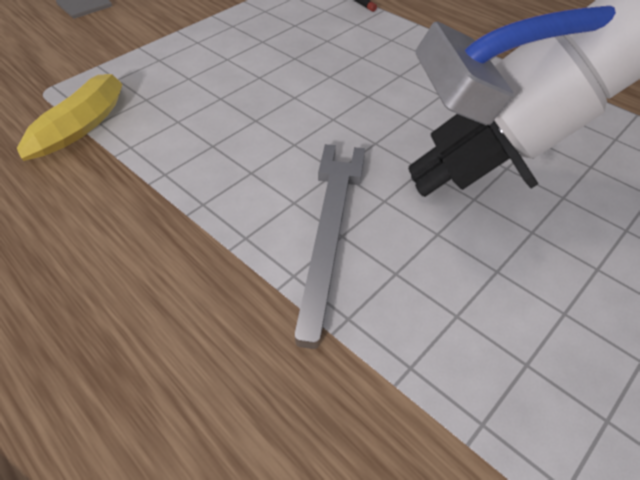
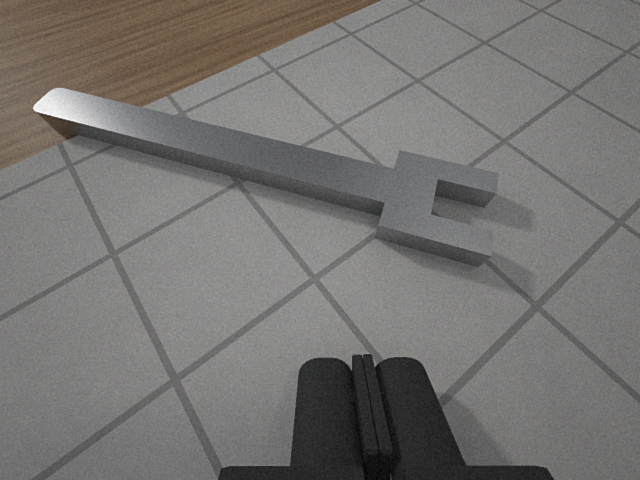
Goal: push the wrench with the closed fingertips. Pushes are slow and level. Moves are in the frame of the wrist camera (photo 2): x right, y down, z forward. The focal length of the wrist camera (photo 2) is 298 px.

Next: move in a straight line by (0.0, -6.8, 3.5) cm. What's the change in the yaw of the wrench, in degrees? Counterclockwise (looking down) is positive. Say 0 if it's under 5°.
19

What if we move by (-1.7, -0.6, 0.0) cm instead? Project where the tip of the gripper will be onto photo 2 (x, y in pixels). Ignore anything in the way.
(298, 348)
